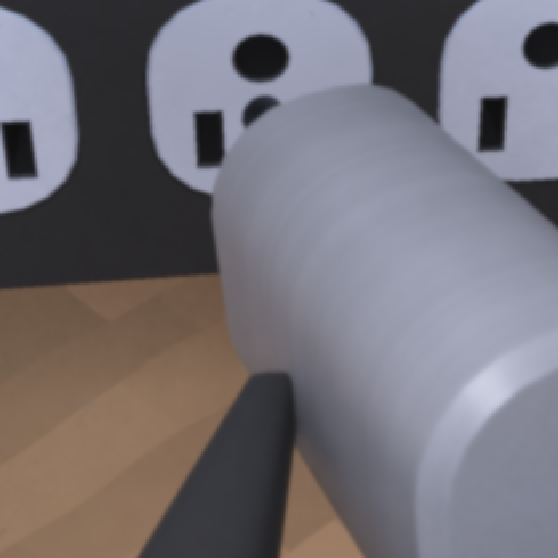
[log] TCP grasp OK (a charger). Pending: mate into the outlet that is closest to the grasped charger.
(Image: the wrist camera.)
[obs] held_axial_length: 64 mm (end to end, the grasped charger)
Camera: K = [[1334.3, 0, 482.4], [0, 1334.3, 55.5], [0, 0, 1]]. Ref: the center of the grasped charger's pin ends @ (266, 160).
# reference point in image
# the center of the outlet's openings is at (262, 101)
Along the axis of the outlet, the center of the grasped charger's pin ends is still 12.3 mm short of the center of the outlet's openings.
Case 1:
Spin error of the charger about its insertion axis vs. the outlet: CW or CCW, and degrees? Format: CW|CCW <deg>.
CCW 3
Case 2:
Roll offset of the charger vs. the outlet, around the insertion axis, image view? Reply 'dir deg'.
ccw 3
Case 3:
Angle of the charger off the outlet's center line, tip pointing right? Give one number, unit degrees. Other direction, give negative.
-18
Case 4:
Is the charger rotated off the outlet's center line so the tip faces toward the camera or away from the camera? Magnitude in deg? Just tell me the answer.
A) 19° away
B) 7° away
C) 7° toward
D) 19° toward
B
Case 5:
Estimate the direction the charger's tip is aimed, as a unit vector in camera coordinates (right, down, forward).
[-0.48, -0.35, 0.80]
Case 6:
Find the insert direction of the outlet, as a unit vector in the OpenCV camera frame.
[-0.18, -0.50, 0.85]
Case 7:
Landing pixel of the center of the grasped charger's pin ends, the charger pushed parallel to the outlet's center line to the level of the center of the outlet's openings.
(262, 101)
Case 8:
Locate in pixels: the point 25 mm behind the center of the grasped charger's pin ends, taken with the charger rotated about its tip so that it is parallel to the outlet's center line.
(278, 308)
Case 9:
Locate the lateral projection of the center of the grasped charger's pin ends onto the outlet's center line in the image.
(266, 159)
